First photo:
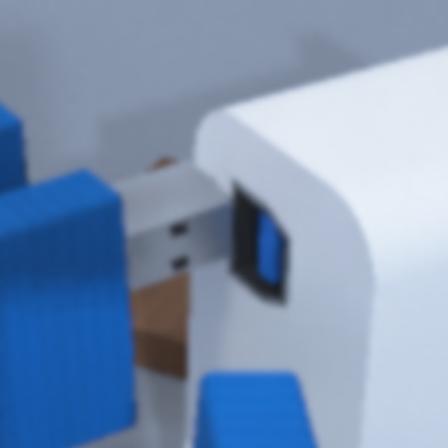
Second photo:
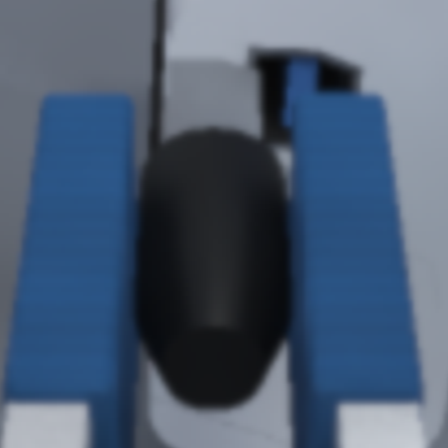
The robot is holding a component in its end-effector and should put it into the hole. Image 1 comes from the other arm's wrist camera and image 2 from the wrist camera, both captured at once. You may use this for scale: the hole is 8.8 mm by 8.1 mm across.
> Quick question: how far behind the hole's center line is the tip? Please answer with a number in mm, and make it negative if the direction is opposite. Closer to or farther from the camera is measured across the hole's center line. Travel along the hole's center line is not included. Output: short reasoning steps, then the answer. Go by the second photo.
The second photo: tip at (213, 96), hole at (301, 100)
The first photo: tip at (212, 212), hole at (259, 249)
Let g be the gap along the axis, d the offset away from the second photo's camera, and s the offset to the right in the second photo
s ≈ -7.2 mm
In the second photo it looks -0.9 mm out along the axis: 0.57 g + 0.82 d + 0.04 s = -0.9
In the first photo it looks 3.1 mm out along the axis: 0.87 g + 0.25 d - 0.42 s = 3.1
Solving: g = 0.4 mm, d = -1.0 mm
=> -1.0
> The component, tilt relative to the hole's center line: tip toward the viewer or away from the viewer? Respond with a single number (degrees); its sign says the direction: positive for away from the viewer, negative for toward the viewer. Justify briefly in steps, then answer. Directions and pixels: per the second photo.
Tip at (213, 96)
30 mm back along its center line: (213, 363)
If it were straight, that would be at (214, 349)
The difference has a component of 14.0 px away from the viewer
At about 11.14 px/mm, that's 14.0 / 11.14 = 1.3 mm
Its back end leans asin(1.3 / 30) = 2° that way, so its tip points toward the viewer
=> -2
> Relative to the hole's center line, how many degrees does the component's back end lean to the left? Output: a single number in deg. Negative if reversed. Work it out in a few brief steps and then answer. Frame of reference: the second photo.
Tip at (213, 96)
30 mm back along its center line: (213, 363)
If it were straight, that would be at (214, 349)
The difference has a component of 2.3 px to the left
At about 14.85 px/mm, that's 2.3 / 14.85 = 0.2 mm
Its back end leans asin(0.2 / 30) = 0° that way
=> 0
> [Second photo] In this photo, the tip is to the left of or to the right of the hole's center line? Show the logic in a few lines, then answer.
Tip at (213, 96), hole at (301, 100)
Gap along the axis ≈ 0.3 mm
Pushed straight in, it lands at (213, 94)
Its miss has a component of 87.6 px to the left
Scale that way ≈ 12.19 px/mm
Offset = 87.6 / 12.19 = 7.2 mm
=> left
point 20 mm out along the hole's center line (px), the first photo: (61, 309)
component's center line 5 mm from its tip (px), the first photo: (165, 228)
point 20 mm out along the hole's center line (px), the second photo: (313, 257)
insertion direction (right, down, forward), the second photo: [0.00, -0.52, 0.85]
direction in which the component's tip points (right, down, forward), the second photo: [0.00, -0.56, 0.83]
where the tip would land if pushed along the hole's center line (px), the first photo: (215, 211)
